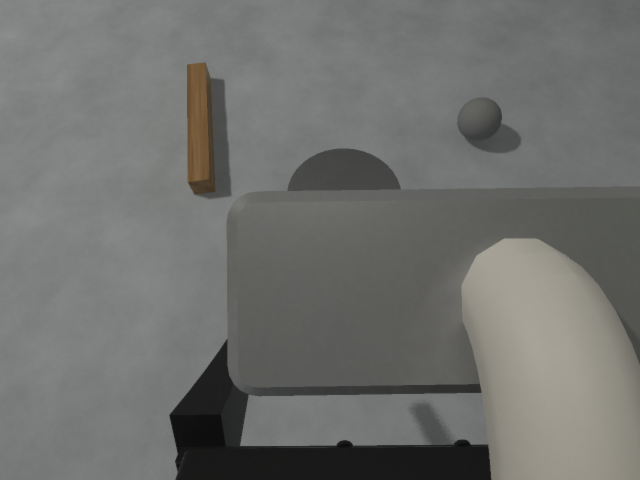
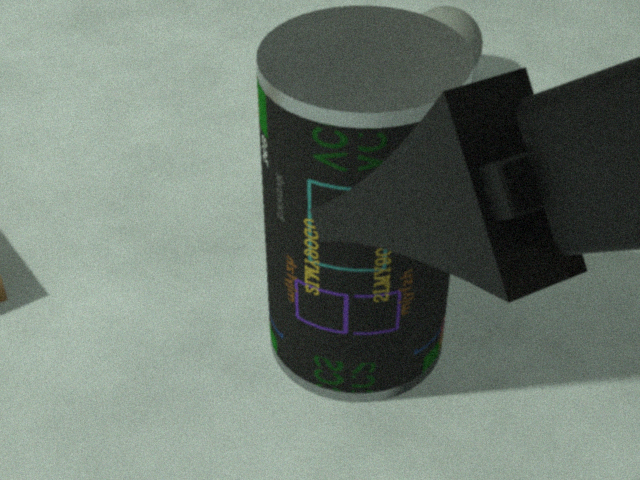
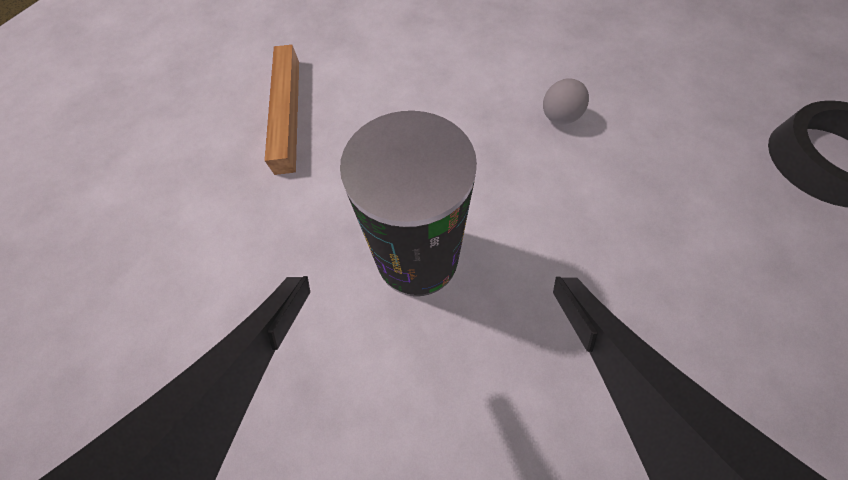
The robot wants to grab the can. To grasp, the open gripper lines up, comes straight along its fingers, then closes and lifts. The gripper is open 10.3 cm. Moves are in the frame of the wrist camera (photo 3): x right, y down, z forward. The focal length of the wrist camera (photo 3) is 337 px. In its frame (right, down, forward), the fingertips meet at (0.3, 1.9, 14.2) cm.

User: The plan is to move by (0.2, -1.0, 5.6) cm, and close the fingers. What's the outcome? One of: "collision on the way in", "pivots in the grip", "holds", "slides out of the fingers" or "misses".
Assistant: slides out of the fingers

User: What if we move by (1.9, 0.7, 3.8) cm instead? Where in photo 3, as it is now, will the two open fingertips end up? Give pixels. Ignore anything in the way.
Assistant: (369, 286) and (562, 287)

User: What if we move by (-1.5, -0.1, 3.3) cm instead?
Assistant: (302, 274) and (499, 274)
